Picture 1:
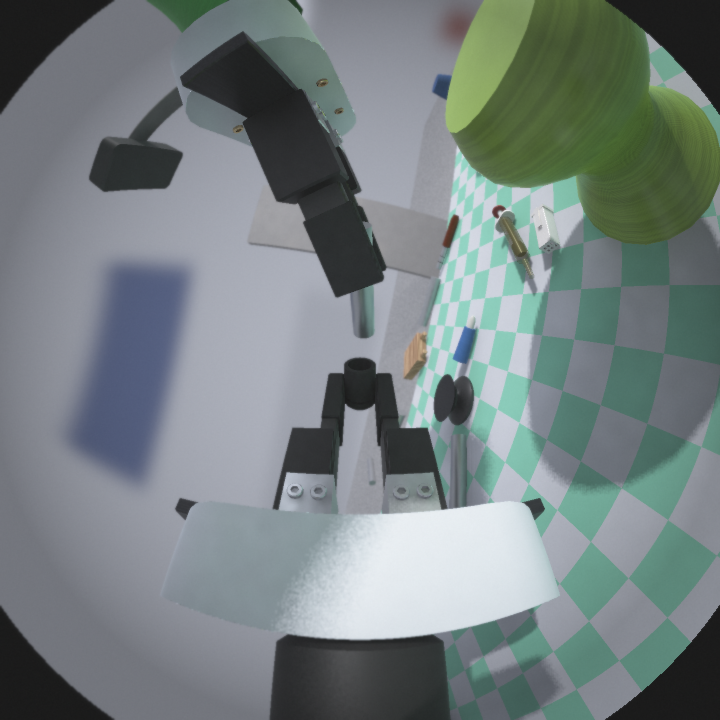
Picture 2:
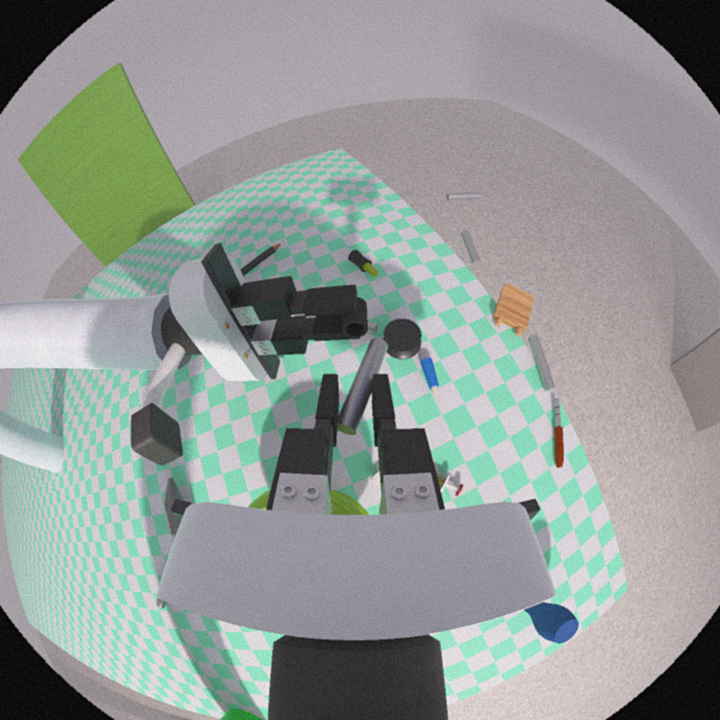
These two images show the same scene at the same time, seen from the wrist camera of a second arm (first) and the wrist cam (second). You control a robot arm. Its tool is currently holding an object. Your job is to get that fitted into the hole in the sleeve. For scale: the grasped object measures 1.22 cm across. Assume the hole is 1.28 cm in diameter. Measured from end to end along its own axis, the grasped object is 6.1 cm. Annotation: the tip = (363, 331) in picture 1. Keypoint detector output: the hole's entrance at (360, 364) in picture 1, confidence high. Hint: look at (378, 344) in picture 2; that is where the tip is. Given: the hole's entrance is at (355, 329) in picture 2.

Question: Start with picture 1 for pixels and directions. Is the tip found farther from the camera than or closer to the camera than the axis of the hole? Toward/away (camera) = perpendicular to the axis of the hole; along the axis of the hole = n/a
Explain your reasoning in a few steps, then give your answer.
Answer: Picture 1: tip at (363, 331), hole at (360, 364)
Picture 2: tip at (378, 344), hole at (355, 329)
Let g be the gap along the axis, d the offset away from picture 1's camera, and s the offset to the right in picture 1
s ≈ 2.1 mm
In picture 1 it looks 18.6 mm out along the axis: 0.87 g + 0.49 d = 18.6
In picture 2 it looks 15.1 mm across the axis (right is positive): 0.99 d + 0.12 s = 15.1
Solving: g = 12.9 mm, d = 15.0 mm
=> farther
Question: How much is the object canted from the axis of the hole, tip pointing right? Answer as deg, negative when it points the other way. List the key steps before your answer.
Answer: Tip at (363, 331)
20 mm back along its center line: (362, 302)
If it were straight, that would be at (364, 296)
The difference has a component of 1.9 px left
At about 1.91 px/mm, that's 1.9 / 1.91 = 1.0 mm
Its tail end leans asin(1.0 / 20) = 3° that way, so its tip points right
=> 3
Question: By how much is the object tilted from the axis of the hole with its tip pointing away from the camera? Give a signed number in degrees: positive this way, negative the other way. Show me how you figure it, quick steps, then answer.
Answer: If it were straight, the object would be seen about 68° from end-on
It's seen about 49° from end-on
Its tail end leans 68 - 49 = 19° closer to the camera, so its tip points farther from the camera
=> 19
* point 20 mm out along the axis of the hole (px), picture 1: (360, 329)
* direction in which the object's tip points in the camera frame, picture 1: [0.05, 0.68, 0.73]
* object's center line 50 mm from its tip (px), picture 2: (352, 411)
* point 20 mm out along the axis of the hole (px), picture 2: (355, 353)
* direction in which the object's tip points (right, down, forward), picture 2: [0.32, -0.74, 0.59]
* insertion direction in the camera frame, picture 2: [-0.01, -0.80, 0.61]
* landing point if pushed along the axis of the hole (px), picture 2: (377, 330)
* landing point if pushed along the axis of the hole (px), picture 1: (363, 351)
